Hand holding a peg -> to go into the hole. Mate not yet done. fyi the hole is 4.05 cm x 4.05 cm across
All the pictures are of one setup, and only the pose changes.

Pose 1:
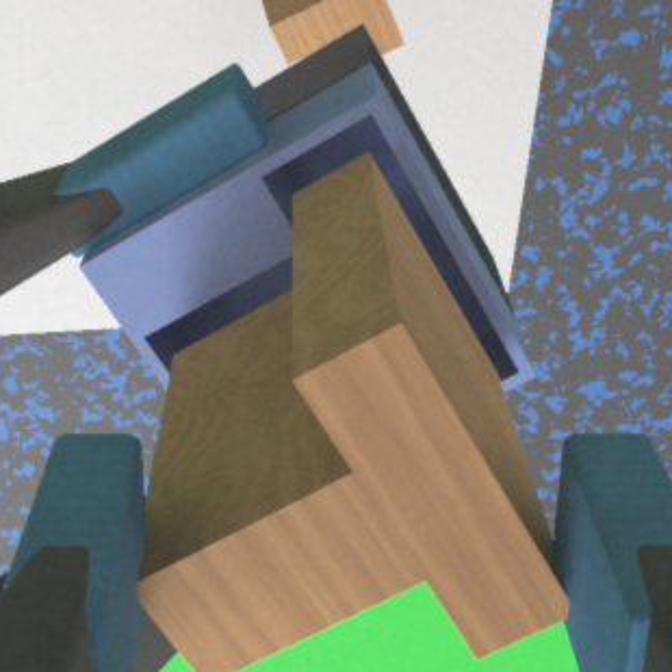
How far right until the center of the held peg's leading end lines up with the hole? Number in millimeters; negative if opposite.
-0.6
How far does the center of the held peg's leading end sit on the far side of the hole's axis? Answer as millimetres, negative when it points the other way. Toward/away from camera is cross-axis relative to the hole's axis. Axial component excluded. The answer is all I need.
+1.2
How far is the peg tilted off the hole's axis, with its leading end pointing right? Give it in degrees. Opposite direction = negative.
-0.6
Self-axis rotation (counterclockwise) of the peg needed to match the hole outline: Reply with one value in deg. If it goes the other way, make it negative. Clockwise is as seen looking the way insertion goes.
0.0
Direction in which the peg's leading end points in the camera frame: [0.00, -0.44, 0.90]

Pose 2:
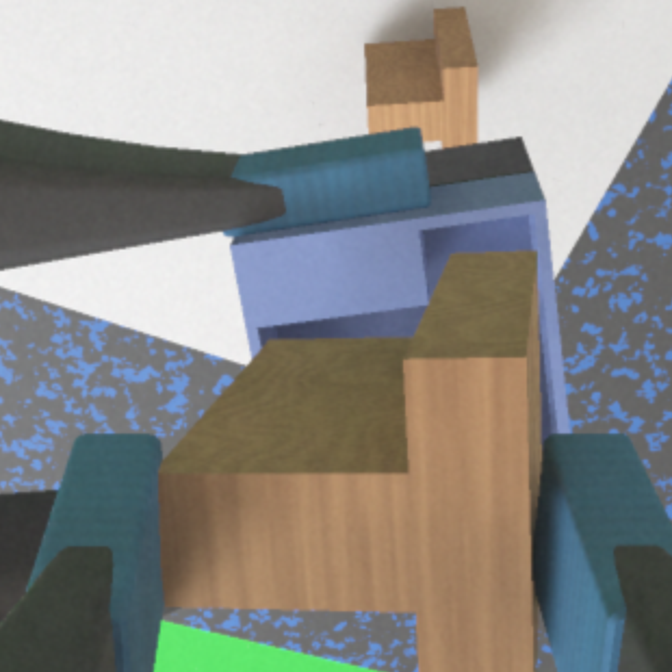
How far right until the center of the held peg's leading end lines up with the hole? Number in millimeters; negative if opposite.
+0.4
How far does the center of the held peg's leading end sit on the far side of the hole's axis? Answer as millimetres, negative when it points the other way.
-3.1
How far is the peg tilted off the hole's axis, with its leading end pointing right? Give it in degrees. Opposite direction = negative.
+6.1
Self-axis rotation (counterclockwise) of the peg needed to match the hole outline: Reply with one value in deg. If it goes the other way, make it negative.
+4.8
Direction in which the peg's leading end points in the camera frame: [0.20, -0.27, 0.94]

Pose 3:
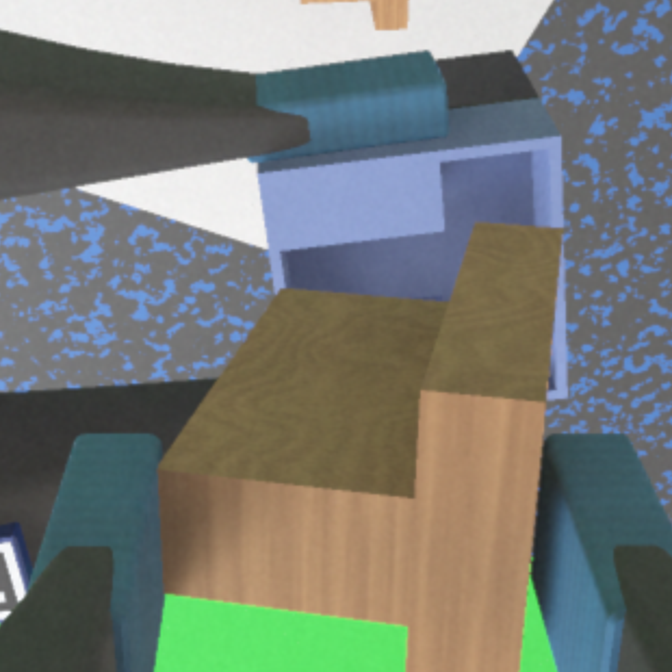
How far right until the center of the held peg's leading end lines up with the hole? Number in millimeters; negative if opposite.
+2.6
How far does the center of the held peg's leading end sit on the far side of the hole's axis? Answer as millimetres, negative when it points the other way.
-6.3
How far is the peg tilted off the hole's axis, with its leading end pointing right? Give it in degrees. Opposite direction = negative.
+11.3
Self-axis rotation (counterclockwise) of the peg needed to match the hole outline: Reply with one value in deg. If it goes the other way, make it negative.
+7.2
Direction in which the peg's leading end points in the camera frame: [0.22, -0.39, 0.89]

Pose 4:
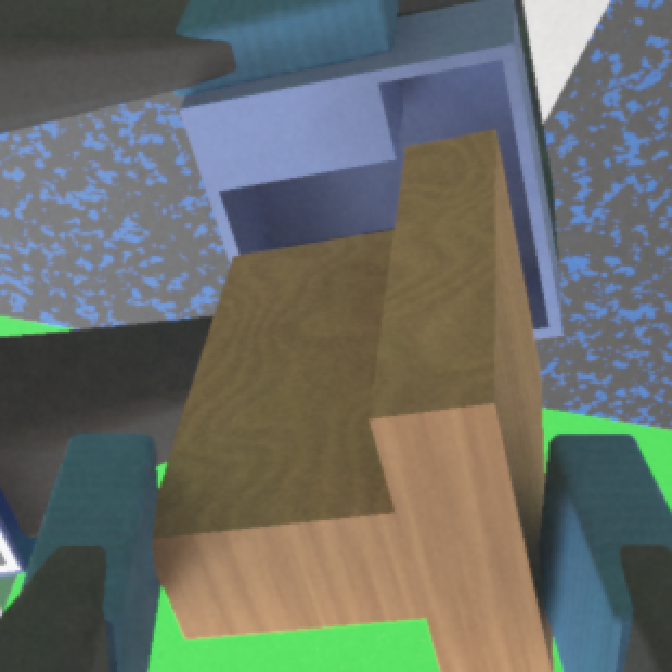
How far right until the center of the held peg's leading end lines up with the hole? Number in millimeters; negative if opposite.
-1.3
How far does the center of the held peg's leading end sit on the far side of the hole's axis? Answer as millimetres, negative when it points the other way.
-0.3
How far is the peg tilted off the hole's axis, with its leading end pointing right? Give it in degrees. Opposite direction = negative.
-0.1
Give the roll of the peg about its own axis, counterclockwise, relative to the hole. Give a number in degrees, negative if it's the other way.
0.0
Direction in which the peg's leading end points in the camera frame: [0.13, -0.59, 0.80]

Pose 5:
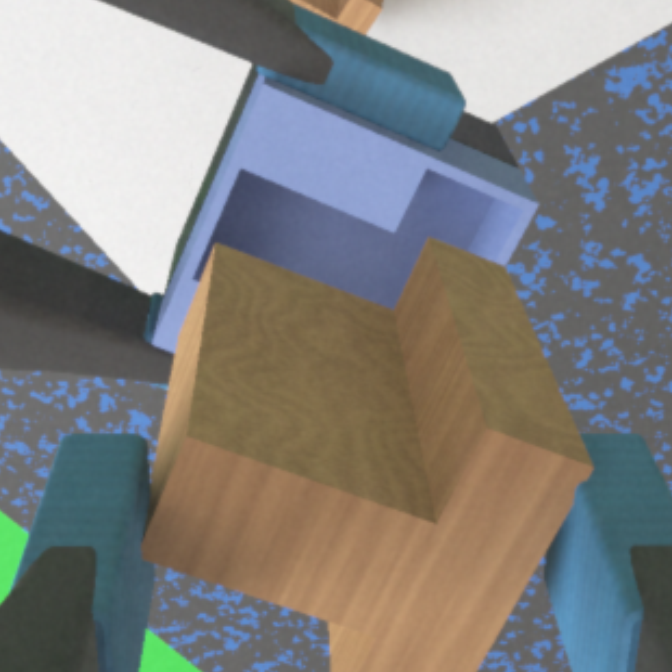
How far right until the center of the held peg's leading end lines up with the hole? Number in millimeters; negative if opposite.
+2.9
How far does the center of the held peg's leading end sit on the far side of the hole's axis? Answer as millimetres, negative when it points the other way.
-2.2
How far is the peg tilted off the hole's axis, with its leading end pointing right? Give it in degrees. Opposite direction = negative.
-0.3
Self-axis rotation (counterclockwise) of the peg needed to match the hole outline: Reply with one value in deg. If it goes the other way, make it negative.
-1.6
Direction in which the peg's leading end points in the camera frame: [0.00, -0.43, 0.90]

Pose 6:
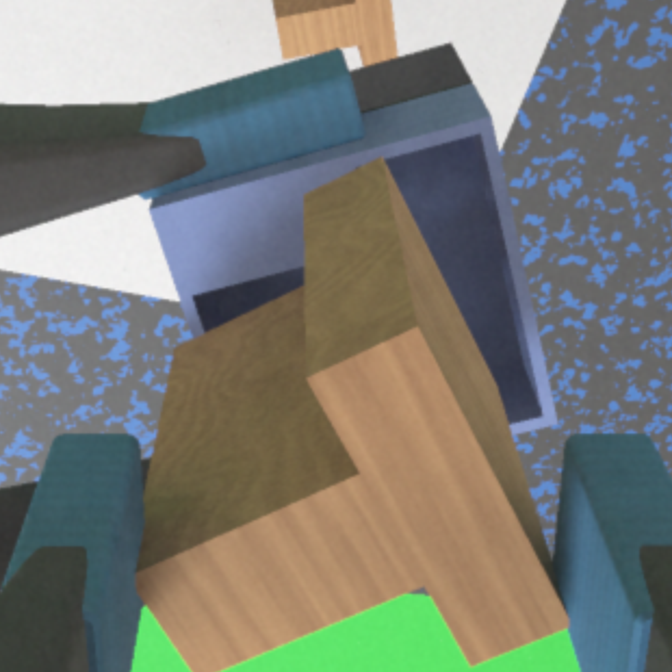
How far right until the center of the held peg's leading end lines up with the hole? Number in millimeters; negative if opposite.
+5.8
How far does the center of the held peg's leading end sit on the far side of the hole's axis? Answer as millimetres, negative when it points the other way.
+1.2
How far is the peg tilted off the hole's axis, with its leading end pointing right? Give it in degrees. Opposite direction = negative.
+0.2
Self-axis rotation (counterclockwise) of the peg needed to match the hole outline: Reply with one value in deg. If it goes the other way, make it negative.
-11.7
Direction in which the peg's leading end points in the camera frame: [0.00, -0.44, 0.90]

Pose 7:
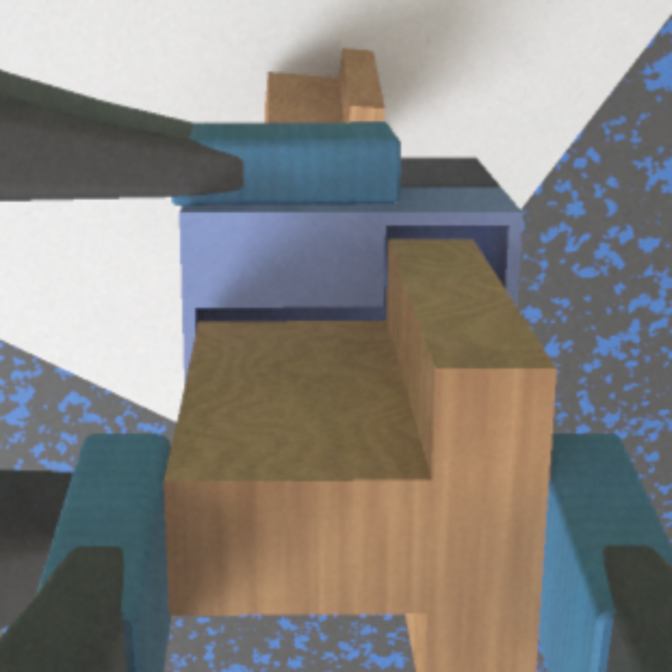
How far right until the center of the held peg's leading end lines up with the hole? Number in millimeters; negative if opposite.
+2.0
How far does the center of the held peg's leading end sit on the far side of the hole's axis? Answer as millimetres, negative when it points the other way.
-0.9
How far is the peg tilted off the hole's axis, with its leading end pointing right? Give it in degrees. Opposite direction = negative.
-0.6
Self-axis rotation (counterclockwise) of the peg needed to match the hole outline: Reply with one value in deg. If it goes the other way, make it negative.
0.0
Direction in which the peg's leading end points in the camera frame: [-0.01, -0.32, 0.95]

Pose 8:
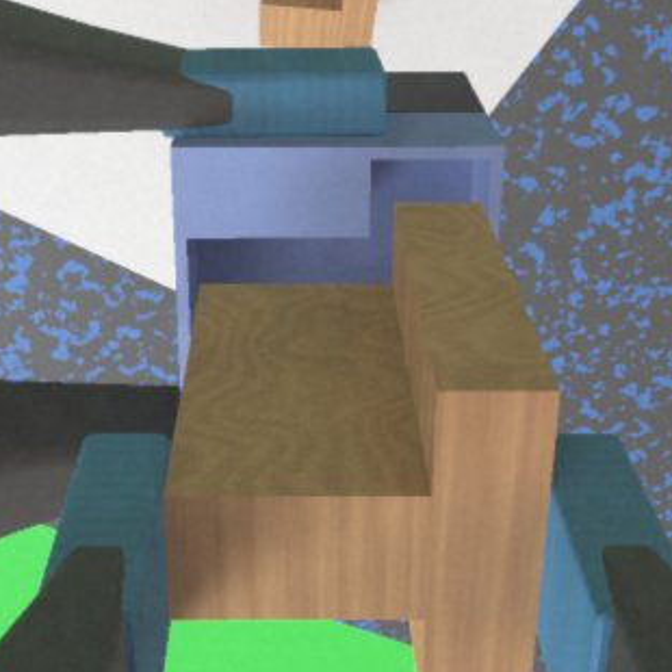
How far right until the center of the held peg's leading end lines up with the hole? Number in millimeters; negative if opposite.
0.0
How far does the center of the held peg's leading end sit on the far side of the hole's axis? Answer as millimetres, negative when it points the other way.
0.0
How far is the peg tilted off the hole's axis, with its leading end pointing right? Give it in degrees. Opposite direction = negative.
0.0
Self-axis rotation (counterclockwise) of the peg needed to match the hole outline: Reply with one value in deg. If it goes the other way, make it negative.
0.0
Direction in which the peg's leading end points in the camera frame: [0.00, -0.44, 0.90]
